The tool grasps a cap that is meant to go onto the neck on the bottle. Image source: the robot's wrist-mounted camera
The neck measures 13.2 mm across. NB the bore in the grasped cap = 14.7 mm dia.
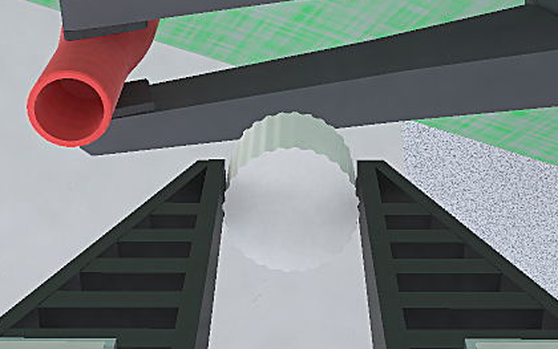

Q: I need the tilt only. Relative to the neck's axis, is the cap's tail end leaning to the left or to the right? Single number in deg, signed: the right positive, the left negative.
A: -4
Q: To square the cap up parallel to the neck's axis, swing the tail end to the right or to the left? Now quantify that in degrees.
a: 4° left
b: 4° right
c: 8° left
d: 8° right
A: b
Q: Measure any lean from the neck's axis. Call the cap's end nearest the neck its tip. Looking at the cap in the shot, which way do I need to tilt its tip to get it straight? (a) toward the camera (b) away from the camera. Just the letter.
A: a
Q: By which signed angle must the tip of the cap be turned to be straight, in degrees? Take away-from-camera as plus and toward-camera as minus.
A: -2°
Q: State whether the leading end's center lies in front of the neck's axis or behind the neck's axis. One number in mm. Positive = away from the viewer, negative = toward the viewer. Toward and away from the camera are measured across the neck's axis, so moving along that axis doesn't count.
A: 1.5
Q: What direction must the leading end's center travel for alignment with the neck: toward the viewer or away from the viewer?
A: toward
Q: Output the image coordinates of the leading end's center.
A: [291, 169]
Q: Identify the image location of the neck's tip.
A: [69, 109]
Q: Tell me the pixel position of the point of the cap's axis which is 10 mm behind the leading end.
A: [291, 203]
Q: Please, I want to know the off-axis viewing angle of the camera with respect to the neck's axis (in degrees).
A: 28°
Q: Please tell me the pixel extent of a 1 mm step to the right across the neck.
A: 6.5
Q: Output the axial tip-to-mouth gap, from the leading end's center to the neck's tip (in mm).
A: 6.1 mm
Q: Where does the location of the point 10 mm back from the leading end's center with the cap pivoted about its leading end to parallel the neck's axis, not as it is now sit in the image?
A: [294, 206]
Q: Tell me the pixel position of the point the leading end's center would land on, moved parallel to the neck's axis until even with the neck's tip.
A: [289, 150]
